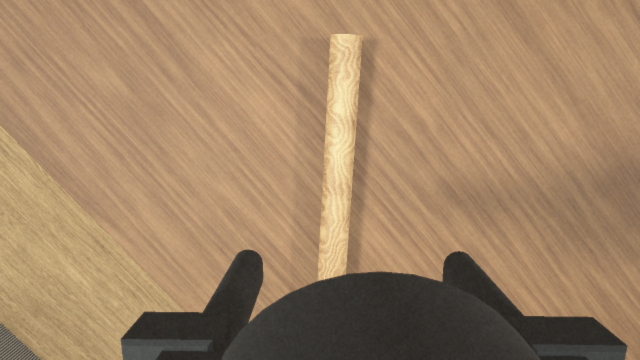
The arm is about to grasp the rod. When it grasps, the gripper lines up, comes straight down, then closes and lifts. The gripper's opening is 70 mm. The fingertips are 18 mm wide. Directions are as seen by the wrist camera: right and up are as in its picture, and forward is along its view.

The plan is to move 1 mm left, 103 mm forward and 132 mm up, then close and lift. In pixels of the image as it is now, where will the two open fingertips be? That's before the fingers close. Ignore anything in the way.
[285, 34] and [391, 34]

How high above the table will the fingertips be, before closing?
10 mm

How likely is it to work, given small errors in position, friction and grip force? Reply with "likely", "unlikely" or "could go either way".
likely

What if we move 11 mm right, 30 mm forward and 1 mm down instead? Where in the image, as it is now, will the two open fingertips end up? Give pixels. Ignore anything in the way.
[295, 256] and [444, 257]
